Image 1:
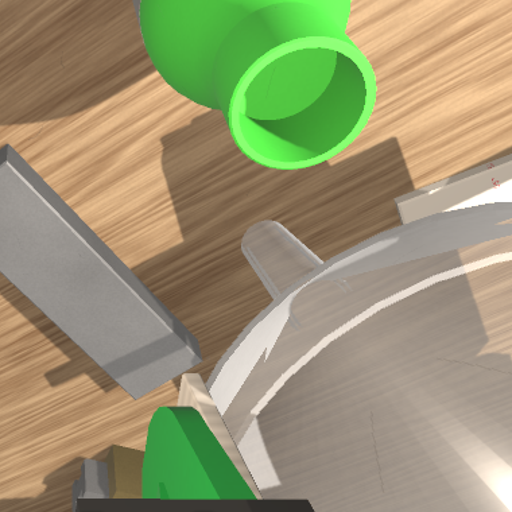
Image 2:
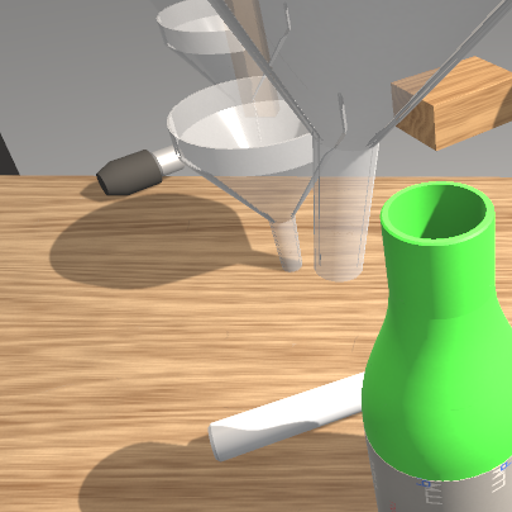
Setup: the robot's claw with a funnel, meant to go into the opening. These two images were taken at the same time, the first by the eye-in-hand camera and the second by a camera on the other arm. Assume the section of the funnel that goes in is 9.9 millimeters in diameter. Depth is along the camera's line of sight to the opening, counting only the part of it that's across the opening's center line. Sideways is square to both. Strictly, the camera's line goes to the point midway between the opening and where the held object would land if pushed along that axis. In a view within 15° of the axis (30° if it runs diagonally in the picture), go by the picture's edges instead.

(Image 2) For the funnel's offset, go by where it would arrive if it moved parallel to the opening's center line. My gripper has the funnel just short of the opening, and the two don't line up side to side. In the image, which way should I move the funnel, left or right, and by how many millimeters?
Right, 18.6 mm
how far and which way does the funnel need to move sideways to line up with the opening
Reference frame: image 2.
18.6 mm right
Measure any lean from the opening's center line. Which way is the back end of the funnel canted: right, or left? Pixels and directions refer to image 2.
It's canted right.
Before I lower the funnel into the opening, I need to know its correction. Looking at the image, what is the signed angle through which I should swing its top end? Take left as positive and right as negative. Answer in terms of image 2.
10°
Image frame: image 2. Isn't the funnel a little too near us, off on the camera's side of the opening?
Yes
